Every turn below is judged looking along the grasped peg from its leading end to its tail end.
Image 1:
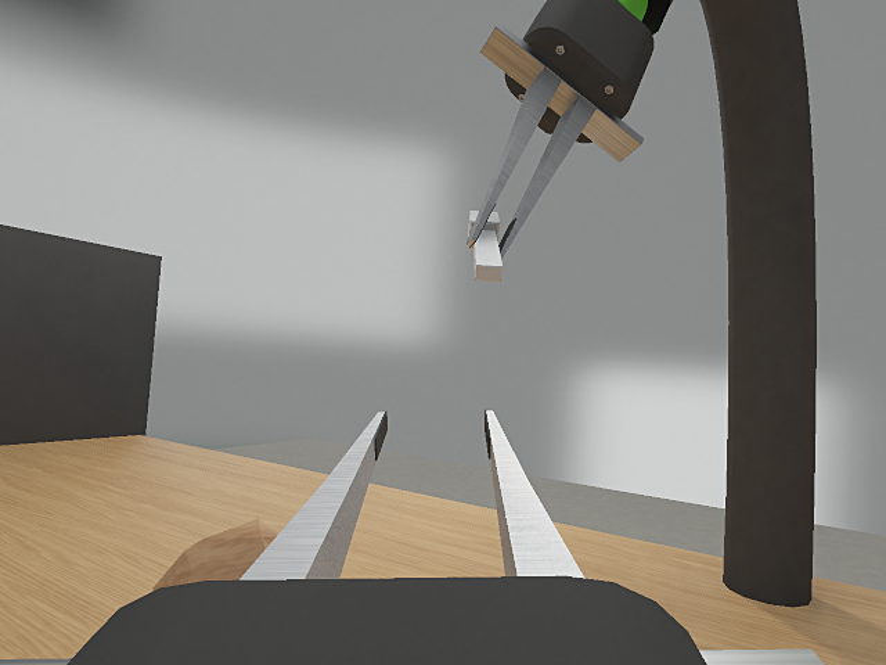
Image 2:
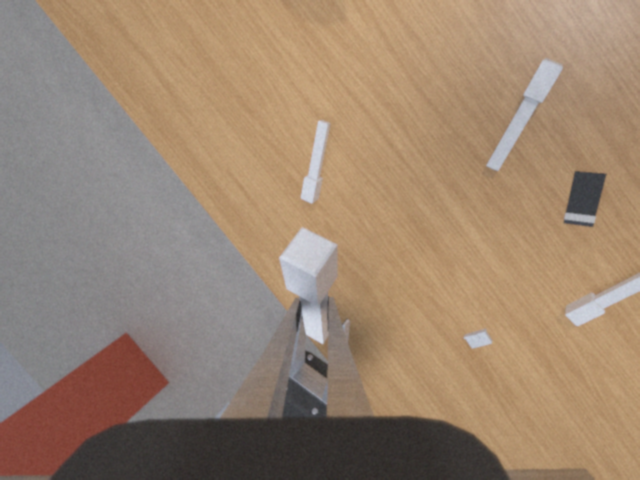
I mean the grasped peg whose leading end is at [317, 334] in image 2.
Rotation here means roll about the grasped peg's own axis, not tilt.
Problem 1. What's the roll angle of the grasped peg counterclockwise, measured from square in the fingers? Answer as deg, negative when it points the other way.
31
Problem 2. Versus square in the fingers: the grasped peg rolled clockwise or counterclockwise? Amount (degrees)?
Counterclockwise, 31°
